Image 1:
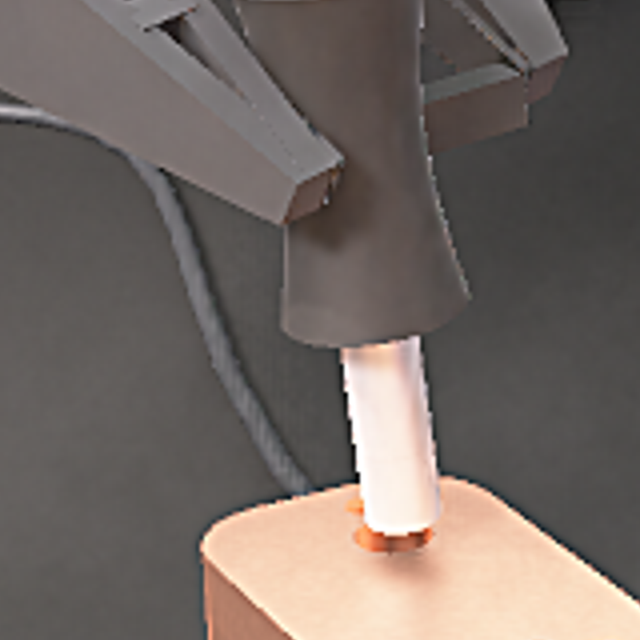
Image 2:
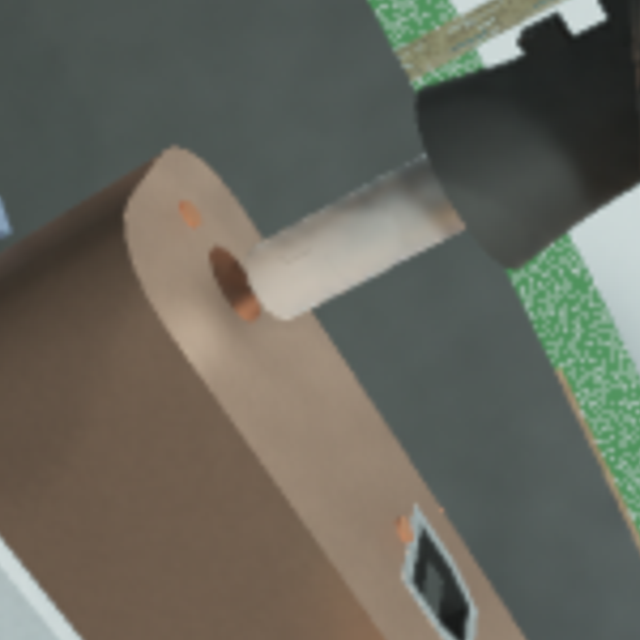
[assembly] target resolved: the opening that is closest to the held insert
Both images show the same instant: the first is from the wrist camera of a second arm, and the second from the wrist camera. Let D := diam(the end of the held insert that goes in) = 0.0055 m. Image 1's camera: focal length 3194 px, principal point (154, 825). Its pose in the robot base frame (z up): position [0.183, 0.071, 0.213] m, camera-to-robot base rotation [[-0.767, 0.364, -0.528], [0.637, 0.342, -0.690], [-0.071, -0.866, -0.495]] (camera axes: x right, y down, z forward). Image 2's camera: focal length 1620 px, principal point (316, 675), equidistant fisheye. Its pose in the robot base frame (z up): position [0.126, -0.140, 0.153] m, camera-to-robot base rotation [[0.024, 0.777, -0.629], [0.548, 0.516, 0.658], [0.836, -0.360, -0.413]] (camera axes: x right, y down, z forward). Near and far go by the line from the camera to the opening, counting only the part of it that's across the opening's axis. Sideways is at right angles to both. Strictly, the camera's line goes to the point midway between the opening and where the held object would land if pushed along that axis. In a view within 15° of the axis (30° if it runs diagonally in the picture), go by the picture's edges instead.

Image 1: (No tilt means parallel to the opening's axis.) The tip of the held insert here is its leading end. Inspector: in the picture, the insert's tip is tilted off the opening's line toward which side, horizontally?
Right

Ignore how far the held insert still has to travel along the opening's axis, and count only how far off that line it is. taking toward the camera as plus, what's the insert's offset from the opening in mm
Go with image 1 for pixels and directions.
+1 mm

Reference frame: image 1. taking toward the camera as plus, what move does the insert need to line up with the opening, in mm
-1 mm

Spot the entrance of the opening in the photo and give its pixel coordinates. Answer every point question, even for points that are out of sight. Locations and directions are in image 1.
(393, 535)

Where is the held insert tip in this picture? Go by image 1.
(404, 517)

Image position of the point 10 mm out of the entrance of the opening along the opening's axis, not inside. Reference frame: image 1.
(388, 408)

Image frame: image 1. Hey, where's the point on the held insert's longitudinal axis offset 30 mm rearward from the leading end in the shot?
(347, 120)

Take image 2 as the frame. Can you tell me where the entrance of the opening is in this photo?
(235, 283)

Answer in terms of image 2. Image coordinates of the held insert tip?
(269, 284)

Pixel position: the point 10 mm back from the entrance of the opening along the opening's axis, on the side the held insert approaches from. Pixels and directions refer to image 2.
(360, 215)

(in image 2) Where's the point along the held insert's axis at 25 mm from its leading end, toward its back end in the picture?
(591, 116)

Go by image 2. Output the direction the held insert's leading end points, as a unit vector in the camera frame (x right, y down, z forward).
[-0.81, 0.32, 0.50]

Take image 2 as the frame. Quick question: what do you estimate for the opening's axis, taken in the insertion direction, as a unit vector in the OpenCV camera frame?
[-0.84, 0.36, 0.41]

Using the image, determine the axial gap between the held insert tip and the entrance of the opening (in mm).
2 mm

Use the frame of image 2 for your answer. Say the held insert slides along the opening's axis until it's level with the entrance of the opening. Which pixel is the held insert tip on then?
(246, 296)

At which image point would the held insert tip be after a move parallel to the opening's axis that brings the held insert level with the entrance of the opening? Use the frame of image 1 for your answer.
(405, 541)
